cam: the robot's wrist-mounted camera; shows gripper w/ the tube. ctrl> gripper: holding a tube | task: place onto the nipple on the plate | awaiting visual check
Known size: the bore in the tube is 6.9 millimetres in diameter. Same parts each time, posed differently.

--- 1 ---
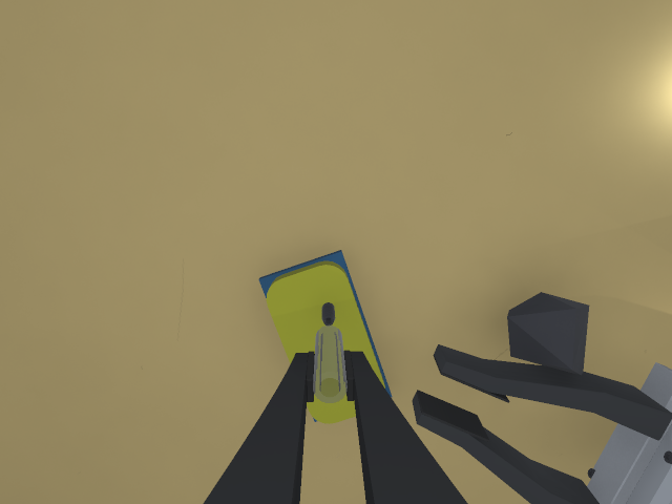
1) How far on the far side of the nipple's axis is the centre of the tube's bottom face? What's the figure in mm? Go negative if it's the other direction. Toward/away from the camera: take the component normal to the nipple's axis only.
0
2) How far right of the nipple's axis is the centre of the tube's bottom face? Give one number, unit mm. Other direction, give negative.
0
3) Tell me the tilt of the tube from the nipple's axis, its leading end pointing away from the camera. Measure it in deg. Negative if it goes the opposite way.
0.0

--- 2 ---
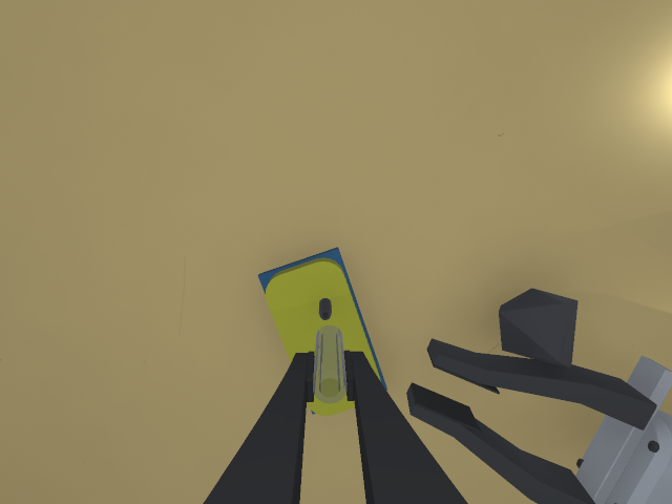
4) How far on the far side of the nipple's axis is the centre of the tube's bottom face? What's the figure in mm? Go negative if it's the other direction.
0
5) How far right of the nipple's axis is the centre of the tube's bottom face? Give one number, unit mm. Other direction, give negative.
2
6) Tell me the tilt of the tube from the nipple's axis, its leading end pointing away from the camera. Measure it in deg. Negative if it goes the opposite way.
-0.1

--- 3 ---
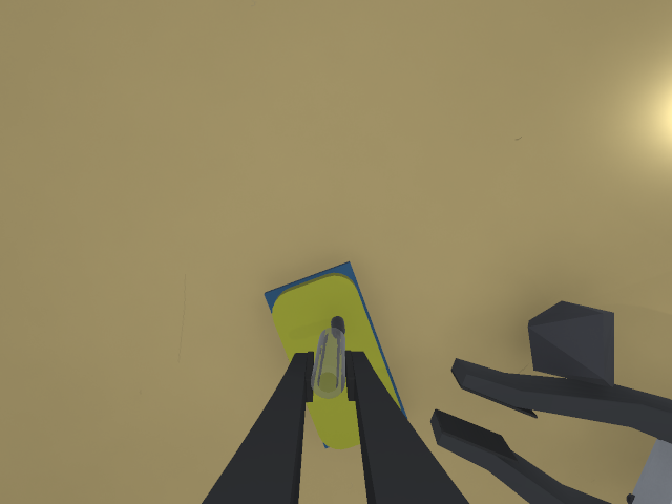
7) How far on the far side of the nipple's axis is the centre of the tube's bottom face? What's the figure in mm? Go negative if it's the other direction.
0
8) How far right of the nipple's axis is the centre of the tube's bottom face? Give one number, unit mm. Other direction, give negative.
-3
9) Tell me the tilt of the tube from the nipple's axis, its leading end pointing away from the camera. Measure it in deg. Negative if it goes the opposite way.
-0.5

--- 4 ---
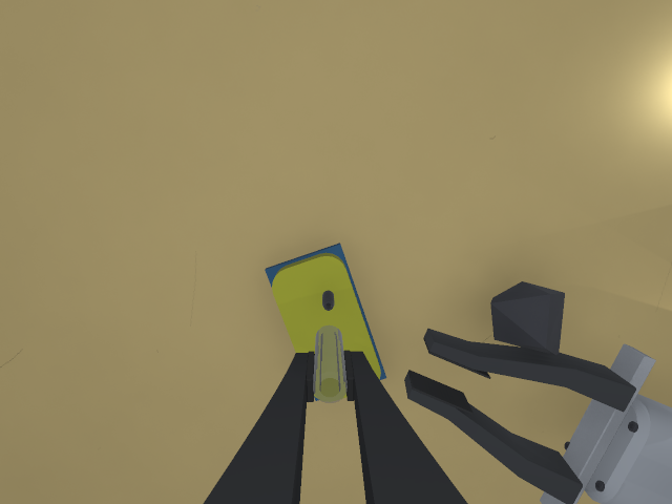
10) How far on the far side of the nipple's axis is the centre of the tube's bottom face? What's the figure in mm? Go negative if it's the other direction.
0
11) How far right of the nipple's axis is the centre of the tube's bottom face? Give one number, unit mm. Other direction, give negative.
0
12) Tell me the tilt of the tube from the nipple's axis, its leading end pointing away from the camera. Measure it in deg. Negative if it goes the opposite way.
0.0
